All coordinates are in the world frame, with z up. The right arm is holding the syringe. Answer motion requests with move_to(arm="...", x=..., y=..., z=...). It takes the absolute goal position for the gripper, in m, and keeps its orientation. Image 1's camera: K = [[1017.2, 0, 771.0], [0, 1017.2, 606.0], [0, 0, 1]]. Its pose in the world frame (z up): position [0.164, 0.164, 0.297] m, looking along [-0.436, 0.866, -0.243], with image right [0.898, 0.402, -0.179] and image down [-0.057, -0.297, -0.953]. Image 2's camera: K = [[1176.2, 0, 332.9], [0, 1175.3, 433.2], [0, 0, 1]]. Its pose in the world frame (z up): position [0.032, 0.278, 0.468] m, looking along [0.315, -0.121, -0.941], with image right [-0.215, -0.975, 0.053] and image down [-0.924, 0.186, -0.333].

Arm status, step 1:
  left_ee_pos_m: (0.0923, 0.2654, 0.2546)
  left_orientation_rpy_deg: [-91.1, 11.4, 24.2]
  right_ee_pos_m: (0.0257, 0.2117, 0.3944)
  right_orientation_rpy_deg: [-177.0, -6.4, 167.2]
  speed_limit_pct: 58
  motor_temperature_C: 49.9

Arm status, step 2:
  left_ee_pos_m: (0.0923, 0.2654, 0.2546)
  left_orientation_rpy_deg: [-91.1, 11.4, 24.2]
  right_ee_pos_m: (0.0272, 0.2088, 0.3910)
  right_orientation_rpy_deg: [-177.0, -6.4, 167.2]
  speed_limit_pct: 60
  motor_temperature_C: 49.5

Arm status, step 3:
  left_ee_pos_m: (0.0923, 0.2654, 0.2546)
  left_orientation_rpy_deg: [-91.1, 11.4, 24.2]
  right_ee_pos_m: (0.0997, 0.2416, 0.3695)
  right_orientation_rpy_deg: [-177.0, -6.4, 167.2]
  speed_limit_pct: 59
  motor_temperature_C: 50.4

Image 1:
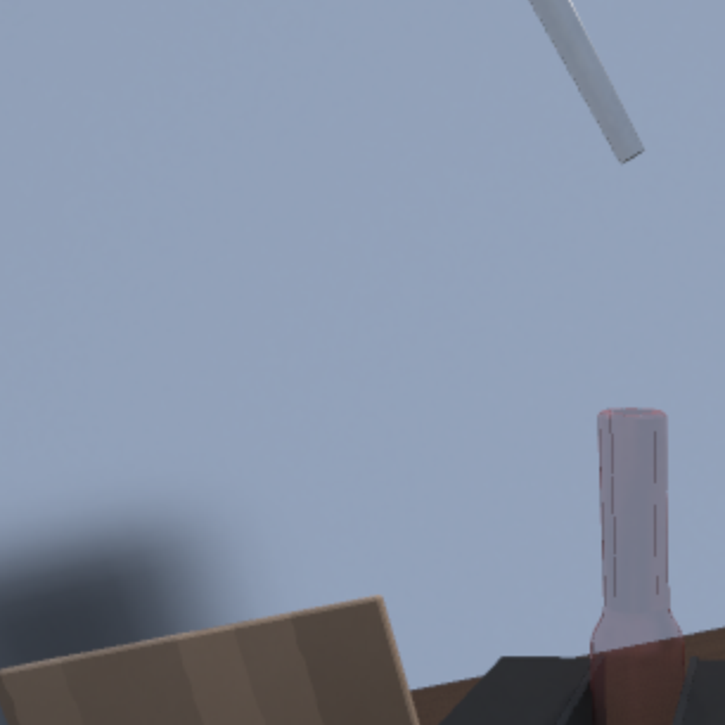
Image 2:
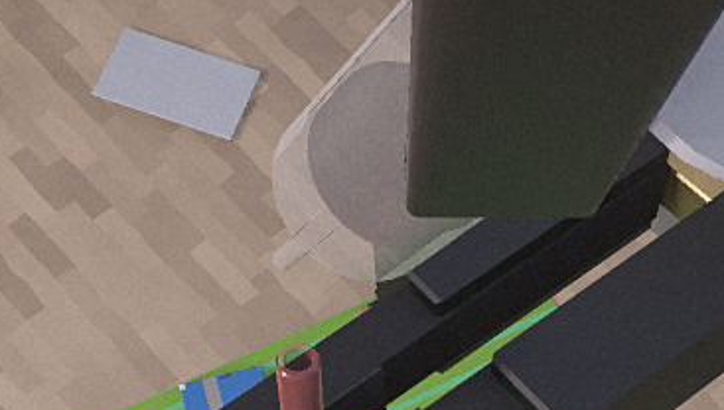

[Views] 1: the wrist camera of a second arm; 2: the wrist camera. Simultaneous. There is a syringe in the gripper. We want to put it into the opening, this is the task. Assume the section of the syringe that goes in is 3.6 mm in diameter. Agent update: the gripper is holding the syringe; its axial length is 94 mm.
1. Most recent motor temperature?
50.4 C

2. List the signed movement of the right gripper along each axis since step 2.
(0.0725, 0.0328, -0.0215)

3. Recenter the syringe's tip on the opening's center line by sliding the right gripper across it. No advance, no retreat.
move_to(arm="right", x=0.0997, y=0.2404, z=0.3695)
